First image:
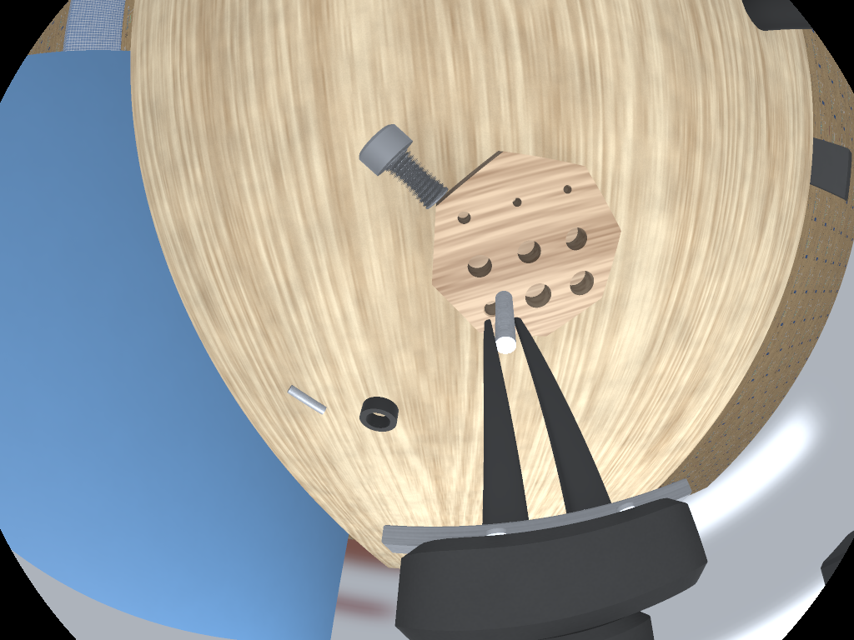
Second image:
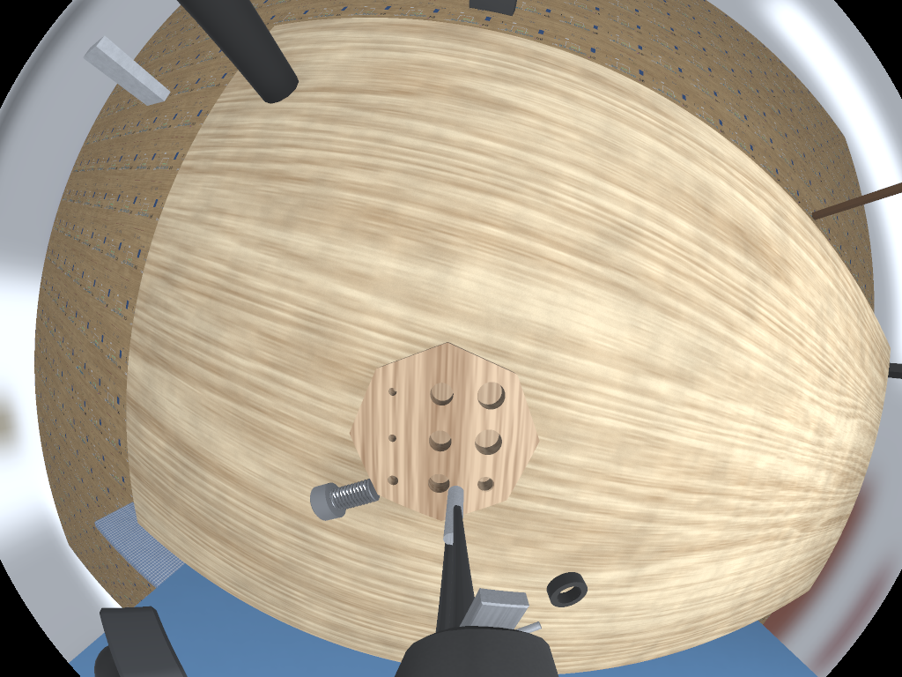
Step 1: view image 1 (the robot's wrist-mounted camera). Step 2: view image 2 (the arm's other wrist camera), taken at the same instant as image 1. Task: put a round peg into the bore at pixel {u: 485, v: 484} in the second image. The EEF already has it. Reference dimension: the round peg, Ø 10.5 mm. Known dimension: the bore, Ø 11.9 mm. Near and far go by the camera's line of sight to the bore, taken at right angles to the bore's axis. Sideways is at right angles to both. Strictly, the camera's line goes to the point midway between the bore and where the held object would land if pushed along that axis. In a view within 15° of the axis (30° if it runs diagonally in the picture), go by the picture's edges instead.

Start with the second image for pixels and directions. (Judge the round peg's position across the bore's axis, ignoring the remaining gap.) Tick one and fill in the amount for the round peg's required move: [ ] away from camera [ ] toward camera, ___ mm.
Away from camera, 12.2 mm
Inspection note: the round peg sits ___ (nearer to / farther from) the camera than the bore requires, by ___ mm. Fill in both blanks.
Nearer to, 12.2 mm
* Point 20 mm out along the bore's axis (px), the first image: [496, 324]
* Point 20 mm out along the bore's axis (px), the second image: [488, 497]
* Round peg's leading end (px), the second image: [455, 491]
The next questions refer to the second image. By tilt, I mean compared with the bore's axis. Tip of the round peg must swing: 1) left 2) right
1
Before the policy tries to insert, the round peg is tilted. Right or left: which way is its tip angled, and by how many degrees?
Right, 3 degrees
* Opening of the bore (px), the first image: [492, 308]
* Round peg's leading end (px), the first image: [503, 298]
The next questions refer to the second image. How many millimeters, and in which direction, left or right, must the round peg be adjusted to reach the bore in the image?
21.3 mm, right
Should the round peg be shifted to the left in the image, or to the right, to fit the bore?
It should be shifted to the right.
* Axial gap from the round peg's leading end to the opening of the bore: 28.5 mm
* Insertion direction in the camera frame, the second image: [0.00, 0.00, 1.00]
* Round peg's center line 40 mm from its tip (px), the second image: [453, 532]
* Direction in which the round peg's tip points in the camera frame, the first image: [0.19, -0.54, 0.82]
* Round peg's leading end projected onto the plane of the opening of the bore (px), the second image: [455, 474]
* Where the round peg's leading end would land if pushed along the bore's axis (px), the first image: [496, 278]
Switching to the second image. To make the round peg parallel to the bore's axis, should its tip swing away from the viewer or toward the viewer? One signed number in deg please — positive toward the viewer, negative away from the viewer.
-8
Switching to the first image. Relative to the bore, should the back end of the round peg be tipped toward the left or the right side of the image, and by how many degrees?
Toward the right side, 8 degrees
